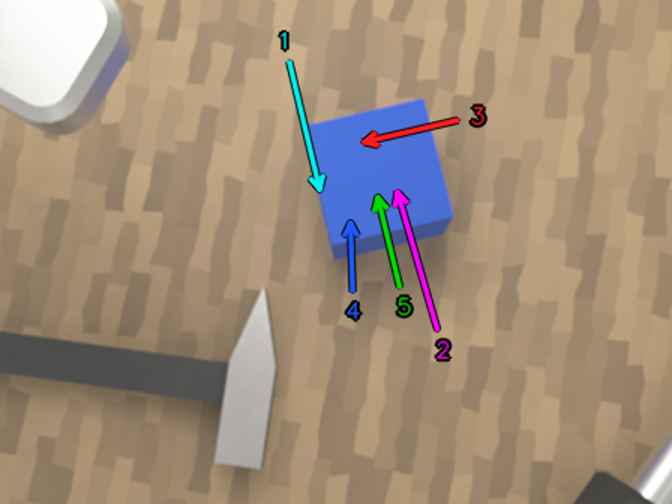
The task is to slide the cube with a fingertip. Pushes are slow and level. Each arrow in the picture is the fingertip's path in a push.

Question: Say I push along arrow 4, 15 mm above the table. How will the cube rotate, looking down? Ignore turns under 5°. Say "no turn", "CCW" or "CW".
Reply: CW
